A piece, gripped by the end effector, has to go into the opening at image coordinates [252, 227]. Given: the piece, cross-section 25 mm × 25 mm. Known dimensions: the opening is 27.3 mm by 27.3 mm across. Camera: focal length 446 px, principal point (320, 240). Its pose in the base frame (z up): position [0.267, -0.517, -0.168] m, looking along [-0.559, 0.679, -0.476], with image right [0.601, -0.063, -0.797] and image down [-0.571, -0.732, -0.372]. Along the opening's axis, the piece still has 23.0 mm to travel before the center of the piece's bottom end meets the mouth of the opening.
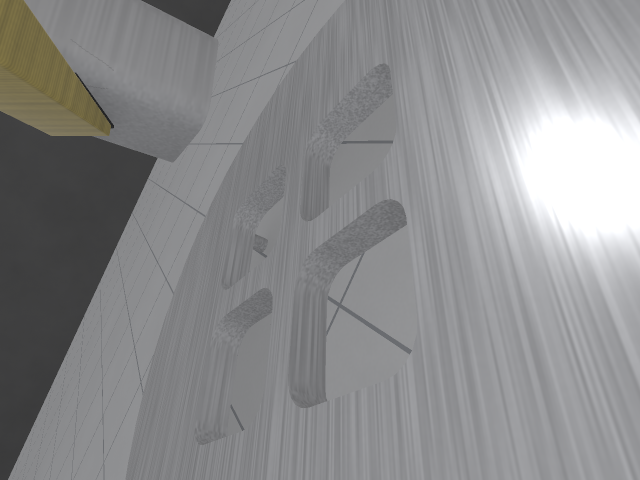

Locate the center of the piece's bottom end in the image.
(193, 102)
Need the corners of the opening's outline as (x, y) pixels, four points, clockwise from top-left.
(287, 155), (278, 248), (218, 297), (233, 211)
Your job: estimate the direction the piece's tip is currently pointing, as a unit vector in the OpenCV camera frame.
[0.81, 0.23, 0.54]
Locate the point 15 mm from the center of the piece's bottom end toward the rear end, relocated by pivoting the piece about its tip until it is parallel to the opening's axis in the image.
(130, 68)
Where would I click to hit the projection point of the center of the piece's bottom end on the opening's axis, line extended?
(161, 186)
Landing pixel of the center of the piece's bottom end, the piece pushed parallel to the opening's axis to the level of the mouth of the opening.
(274, 147)
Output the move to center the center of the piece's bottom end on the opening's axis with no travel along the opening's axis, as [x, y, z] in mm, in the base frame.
[-9.4, -21.9, 0.0]
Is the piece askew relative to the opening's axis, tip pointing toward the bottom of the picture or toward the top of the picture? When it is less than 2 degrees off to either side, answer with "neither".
up
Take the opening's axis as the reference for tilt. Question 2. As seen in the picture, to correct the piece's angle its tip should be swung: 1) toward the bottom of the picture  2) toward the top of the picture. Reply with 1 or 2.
1
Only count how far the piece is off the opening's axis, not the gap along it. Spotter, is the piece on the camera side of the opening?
No
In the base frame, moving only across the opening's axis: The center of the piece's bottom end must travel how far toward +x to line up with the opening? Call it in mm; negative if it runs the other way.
-9.4
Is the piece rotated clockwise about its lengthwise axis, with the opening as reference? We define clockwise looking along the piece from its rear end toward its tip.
yes
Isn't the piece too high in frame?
Yes
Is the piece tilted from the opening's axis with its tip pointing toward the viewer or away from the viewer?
away
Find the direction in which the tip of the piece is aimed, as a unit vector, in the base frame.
[0.05, 0.15, -0.99]
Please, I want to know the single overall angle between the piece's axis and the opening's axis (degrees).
9.0
